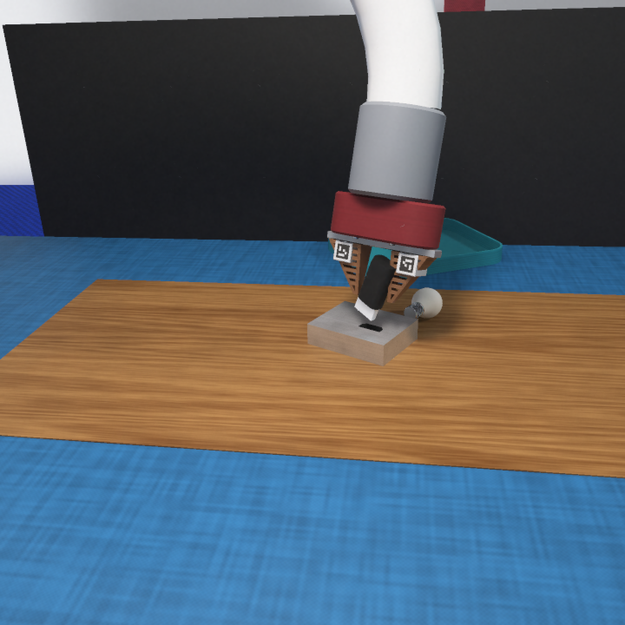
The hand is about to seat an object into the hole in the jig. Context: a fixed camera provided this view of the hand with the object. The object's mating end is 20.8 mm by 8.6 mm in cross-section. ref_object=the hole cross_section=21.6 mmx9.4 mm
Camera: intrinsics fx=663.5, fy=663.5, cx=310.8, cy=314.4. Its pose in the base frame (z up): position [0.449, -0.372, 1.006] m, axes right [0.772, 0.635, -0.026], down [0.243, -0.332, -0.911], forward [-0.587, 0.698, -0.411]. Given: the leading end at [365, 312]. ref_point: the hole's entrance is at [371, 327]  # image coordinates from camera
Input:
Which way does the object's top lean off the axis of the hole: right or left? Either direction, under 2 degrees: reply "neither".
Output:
Right
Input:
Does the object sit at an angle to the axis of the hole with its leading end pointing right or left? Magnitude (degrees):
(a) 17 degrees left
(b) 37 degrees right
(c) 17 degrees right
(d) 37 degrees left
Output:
a
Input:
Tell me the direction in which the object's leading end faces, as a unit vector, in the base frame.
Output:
[-0.34, -0.03, -0.94]
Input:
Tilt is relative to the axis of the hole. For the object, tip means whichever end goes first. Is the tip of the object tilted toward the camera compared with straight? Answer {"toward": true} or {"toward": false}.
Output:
{"toward": false}
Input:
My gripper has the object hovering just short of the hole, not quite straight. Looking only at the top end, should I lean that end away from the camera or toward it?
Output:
Away from the camera.
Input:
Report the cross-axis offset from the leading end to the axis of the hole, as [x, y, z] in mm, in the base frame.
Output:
[5.6, 0.6, 0.0]
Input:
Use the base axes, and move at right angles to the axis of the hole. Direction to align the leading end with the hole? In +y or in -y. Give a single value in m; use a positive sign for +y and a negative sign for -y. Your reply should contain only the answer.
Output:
0.0006
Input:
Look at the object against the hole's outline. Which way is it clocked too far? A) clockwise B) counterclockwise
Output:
A
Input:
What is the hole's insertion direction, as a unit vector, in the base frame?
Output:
[0.00, 0.00, -1.00]
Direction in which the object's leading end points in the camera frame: [-0.26, 0.79, 0.56]
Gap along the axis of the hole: 0.0124 m
